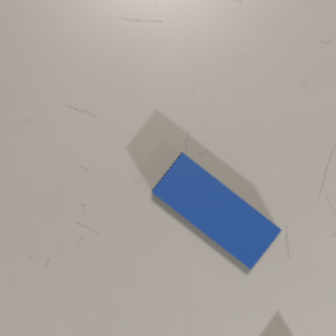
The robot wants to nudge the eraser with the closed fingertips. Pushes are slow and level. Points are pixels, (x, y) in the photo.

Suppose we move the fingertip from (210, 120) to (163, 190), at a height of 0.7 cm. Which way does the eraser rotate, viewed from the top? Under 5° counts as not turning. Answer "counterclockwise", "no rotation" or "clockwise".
counterclockwise
